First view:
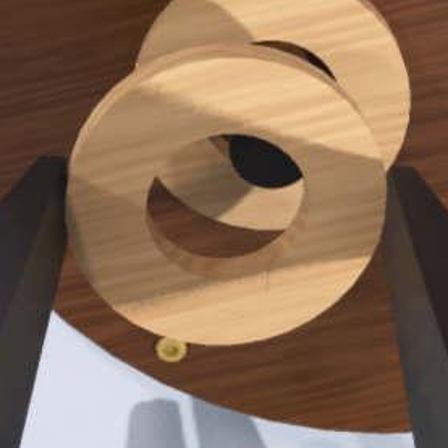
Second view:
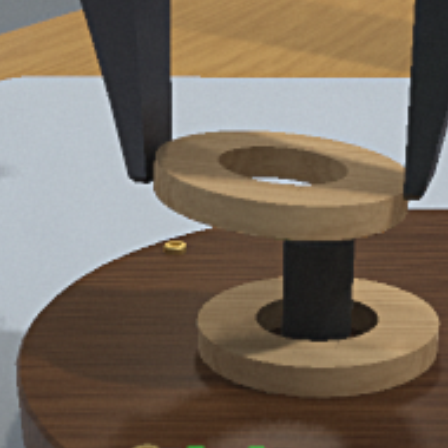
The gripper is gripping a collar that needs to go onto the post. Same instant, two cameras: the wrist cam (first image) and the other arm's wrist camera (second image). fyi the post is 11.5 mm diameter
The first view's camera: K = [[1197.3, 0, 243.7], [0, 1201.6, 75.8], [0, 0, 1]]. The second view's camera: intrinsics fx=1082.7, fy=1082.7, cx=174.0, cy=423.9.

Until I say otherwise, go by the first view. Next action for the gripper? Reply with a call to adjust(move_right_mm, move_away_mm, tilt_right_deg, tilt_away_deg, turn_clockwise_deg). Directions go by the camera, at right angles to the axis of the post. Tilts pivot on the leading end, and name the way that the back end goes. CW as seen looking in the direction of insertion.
adjust(6.2, -2.1, -6, 0, 0)
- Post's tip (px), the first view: (272, 150)
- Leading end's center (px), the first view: (224, 188)
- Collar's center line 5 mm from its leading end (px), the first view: (228, 207)
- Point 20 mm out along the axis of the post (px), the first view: (276, 226)
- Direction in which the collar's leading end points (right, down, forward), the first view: [-0.10, -0.38, 0.92]
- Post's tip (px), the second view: (319, 236)
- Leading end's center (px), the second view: (279, 197)
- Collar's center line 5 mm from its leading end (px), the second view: (282, 166)
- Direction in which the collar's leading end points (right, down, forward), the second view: [-0.07, 0.87, 0.49]
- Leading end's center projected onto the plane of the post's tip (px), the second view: (278, 238)
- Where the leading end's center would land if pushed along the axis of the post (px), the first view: (225, 165)
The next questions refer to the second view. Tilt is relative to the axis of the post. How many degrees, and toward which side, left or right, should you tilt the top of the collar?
6 degrees, left
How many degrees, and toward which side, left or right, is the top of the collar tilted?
6 degrees, right
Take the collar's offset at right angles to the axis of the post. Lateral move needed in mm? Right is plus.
6.5 mm
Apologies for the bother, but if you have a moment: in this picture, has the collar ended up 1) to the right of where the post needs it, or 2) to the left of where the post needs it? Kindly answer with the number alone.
2
